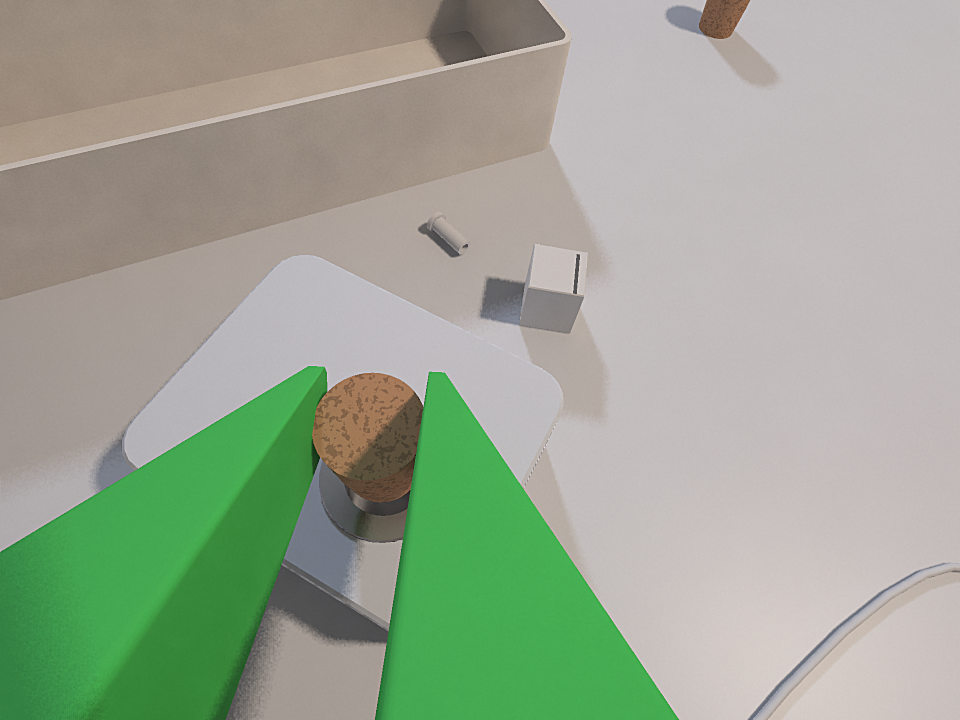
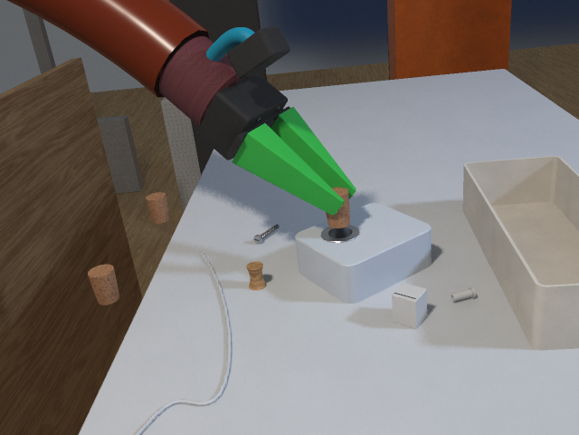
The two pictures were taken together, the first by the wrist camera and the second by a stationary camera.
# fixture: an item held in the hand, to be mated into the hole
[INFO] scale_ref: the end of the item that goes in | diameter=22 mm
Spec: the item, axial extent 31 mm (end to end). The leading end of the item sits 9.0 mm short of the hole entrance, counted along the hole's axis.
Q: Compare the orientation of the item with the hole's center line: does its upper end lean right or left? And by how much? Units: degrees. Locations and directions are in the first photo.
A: left, 1°

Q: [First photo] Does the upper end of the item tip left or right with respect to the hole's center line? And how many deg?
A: left, 1°

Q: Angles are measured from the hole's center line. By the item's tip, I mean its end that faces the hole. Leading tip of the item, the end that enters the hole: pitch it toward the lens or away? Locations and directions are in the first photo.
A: Toward the lens

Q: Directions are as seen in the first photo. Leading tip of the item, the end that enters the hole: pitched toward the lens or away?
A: Away
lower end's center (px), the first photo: (383, 463)
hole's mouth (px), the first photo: (385, 474)
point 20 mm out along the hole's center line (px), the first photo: (379, 448)
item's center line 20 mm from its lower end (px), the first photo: (374, 440)
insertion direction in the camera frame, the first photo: [-0.07, 0.47, 0.88]
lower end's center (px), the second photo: (339, 223)
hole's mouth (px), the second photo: (340, 232)
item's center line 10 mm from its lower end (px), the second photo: (338, 213)
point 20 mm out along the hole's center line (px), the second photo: (338, 212)
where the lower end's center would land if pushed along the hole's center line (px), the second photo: (340, 232)
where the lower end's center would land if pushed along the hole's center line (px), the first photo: (385, 474)

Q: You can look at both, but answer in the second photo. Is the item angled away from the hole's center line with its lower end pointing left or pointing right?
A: right
